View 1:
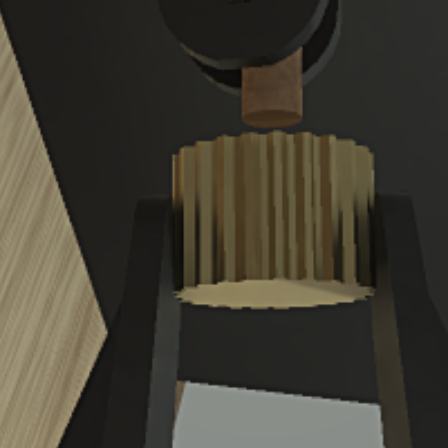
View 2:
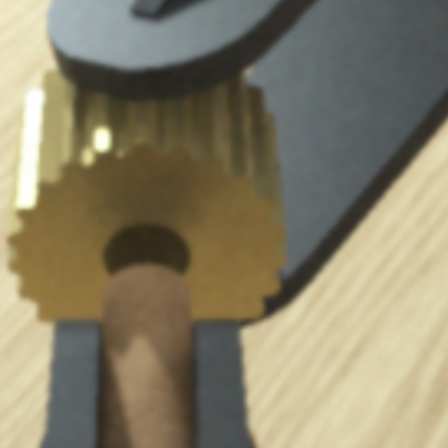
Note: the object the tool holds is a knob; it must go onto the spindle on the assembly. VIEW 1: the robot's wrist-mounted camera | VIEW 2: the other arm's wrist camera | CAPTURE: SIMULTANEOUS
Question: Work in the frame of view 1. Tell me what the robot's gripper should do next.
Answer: It's lined up and straight, so slide it straight on.
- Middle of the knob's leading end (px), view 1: (272,160)
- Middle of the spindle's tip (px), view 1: (272,118)
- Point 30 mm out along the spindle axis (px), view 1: (275,333)
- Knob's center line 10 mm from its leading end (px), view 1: (273,230)
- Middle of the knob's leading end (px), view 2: (146,257)
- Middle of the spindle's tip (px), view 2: (147,298)
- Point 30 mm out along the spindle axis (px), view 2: (147,113)
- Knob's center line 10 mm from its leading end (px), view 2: (146,194)
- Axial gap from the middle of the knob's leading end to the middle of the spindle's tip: 6.0 mm
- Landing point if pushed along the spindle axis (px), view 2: (146,298)
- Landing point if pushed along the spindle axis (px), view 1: (272,118)
